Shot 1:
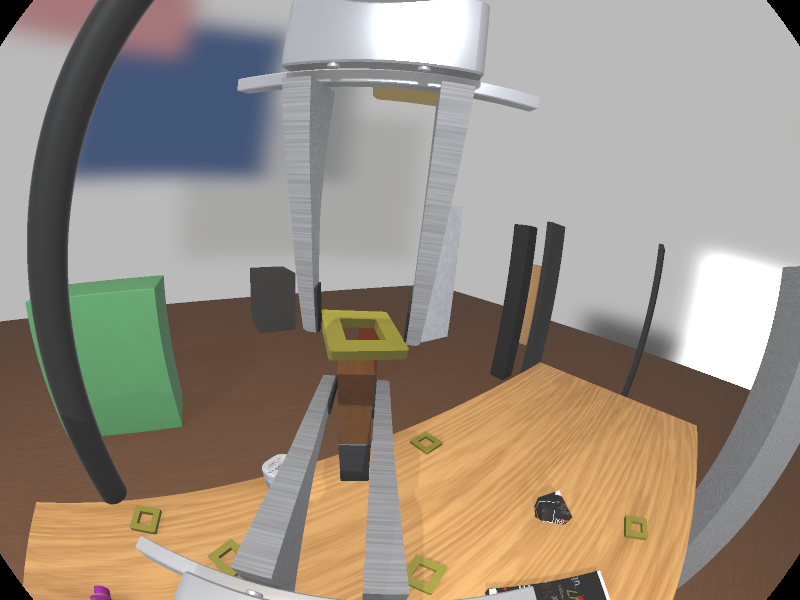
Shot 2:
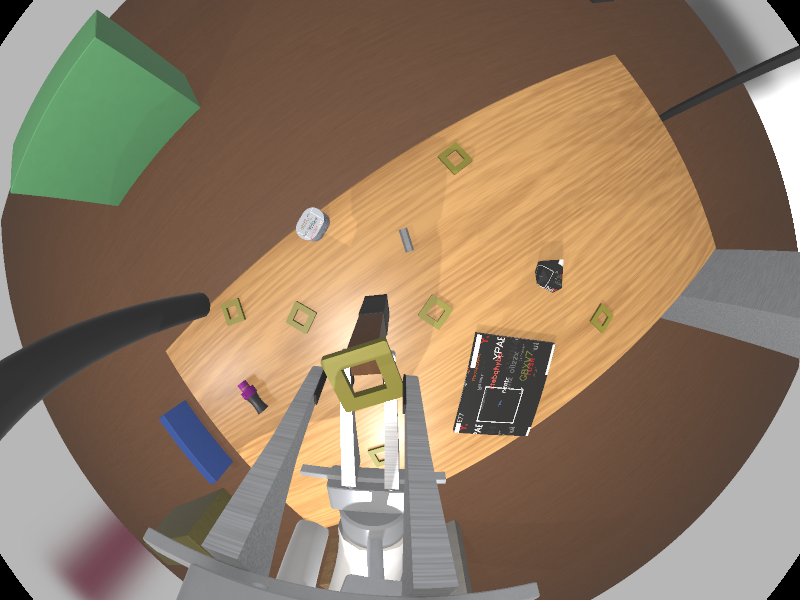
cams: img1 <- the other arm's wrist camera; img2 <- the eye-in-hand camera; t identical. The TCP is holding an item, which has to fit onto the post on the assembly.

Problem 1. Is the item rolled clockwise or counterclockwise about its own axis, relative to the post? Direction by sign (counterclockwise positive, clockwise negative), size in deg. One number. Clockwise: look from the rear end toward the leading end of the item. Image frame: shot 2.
11
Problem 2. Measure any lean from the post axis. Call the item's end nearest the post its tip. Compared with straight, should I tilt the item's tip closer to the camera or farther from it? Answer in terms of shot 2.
Closer to the camera.
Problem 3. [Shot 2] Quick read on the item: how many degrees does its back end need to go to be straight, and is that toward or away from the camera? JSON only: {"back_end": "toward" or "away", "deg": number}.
{"back_end": "away", "deg": 2}
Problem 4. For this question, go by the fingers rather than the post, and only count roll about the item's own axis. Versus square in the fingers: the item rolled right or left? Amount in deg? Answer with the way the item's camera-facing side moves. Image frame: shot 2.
Left, 23 degrees
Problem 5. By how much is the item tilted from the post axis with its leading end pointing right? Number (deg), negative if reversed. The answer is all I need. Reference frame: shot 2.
-6
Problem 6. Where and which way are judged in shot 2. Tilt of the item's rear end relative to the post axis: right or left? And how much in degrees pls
Right, 6 degrees
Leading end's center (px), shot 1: (360, 337)
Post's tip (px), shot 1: (355, 363)
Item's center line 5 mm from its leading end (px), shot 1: (361, 329)
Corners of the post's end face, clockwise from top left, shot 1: (338, 352), (372, 353), (375, 374), (337, 374)
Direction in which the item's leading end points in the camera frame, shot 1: [-0.21, 0.89, 0.40]
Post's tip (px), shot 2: (364, 361)
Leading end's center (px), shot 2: (364, 374)
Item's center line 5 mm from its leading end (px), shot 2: (364, 379)
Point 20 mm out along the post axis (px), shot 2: (360, 378)
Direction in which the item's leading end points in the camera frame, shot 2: [-0.10, -0.30, 0.95]
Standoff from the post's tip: 16 mm
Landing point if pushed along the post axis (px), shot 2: (367, 360)
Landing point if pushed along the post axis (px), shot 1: (359, 362)
